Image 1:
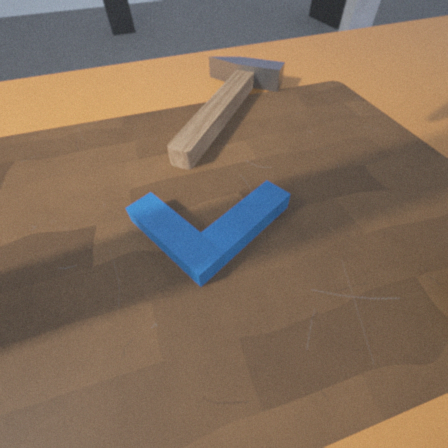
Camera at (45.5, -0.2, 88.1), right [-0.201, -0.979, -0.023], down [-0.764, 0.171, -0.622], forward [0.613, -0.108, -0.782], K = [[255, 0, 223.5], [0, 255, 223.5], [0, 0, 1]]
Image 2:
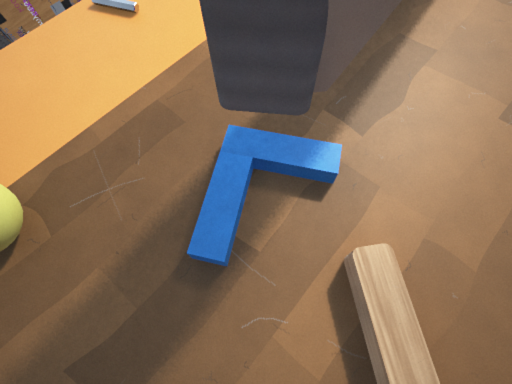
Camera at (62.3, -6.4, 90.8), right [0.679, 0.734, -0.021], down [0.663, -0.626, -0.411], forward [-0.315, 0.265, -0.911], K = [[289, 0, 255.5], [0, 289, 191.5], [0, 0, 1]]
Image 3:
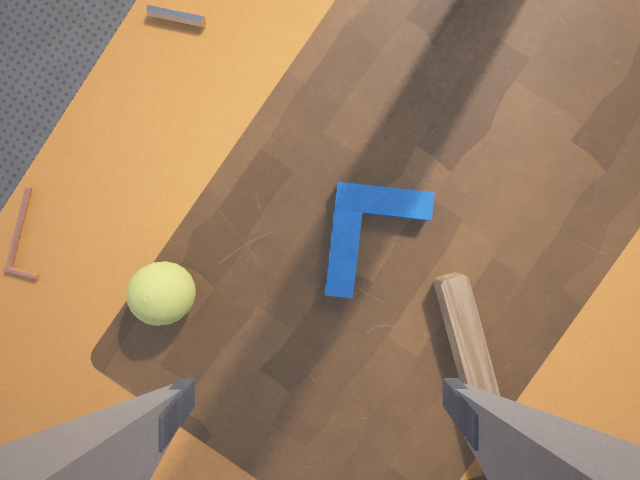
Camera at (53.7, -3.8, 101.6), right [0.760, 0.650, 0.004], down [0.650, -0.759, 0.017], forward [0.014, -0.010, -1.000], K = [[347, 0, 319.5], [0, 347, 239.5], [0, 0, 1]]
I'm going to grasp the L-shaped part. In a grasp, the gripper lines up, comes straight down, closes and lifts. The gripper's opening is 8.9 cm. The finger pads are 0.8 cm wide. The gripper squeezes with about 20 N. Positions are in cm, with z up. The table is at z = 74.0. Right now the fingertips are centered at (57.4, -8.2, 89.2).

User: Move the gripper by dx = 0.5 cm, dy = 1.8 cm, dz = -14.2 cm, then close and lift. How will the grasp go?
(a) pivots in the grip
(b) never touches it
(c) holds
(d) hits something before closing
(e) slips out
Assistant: c
